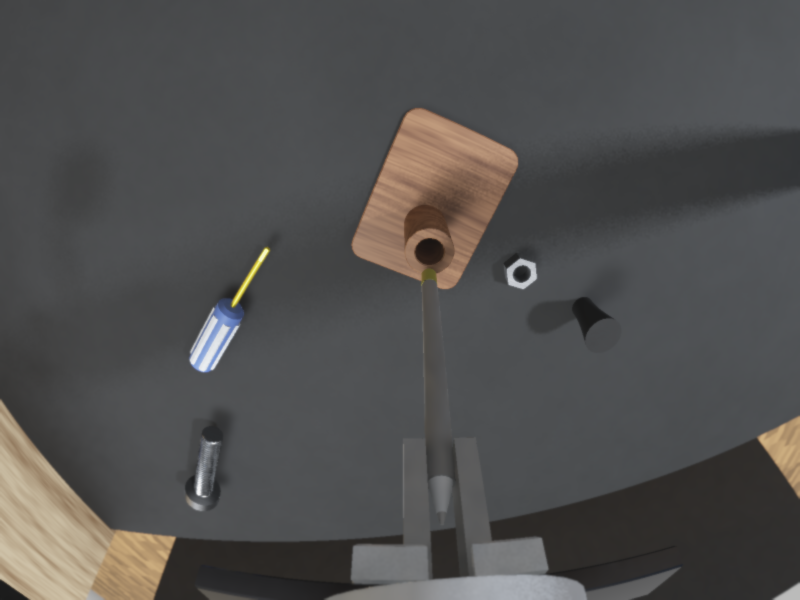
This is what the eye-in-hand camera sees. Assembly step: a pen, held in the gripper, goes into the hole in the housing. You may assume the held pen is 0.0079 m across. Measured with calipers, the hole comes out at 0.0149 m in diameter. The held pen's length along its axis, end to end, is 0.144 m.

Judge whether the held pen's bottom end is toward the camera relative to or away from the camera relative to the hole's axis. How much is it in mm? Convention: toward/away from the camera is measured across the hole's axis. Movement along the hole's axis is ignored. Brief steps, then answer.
Leading end at (428, 274), hole at (429, 252)
Gap along the axis ≈ 0.3 mm
Pushed straight in, it lands at (428, 274)
Its miss has a component of 21.9 px away from the camera
Scale that way ≈ 1.77 px/mm
Offset = 21.9 / 1.77 = 12.4 mm
=> Away, 12.4 mm
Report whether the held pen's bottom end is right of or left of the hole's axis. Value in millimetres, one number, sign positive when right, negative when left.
-2.3
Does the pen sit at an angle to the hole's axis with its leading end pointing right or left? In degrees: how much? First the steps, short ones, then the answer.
Leading end at (428, 274)
50 mm back along its center line: (432, 324)
If it were straight, that would be at (436, 324)
The difference has a component of 4.0 px left
At about 2.4 px/mm, that's 4.0 / 2.4 = 1.7 mm
Its back end leans asin(1.7 / 50) = 2° that way, so its leading end points right
=> Right, 2°
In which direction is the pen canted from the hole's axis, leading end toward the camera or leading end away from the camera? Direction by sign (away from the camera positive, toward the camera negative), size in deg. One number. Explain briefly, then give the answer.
If it were straight, the pen would be seen about 25° from end-on
It's seen about 25° from end-on
Its back end leans 25 - 25 = 0°
=> 0
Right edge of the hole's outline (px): (444, 249)
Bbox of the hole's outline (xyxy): [415, 238, 444, 265]
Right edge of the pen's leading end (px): (434, 273)
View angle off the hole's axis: 22°
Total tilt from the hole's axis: 2°
